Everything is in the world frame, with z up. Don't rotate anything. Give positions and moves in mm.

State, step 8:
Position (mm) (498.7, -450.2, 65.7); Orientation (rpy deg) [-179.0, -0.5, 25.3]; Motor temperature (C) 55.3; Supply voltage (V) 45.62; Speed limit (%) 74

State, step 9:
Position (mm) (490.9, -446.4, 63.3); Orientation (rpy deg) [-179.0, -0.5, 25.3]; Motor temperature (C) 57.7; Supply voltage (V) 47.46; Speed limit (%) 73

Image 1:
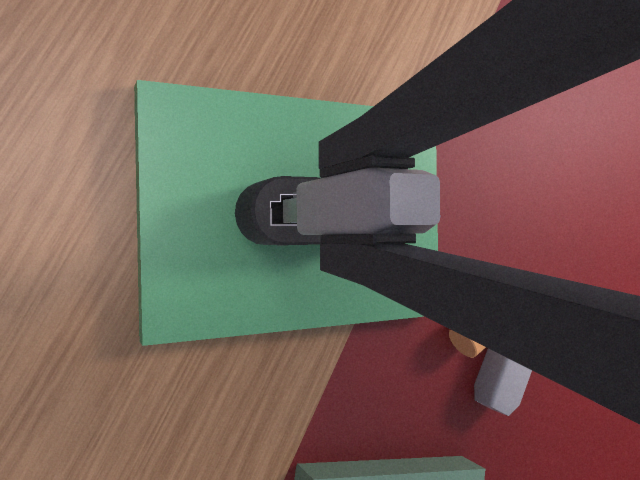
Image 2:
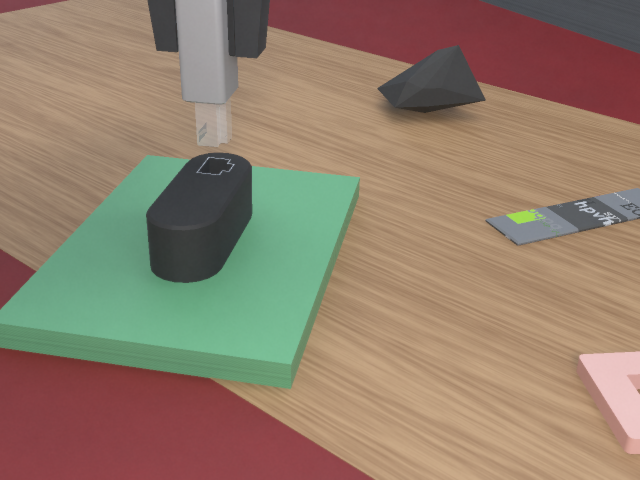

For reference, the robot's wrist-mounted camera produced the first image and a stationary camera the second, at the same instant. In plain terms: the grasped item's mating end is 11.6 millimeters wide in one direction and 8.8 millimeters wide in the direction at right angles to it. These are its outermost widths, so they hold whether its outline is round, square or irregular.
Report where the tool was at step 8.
(498.7, -450.2, 65.7)

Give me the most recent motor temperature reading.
57.7 C

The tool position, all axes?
(490.9, -446.4, 63.3)

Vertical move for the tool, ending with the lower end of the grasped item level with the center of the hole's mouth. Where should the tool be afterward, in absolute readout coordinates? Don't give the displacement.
(490.9, -446.4, 54.2)

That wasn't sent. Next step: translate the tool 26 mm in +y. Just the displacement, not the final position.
(0.0, 26.0, 0.0)
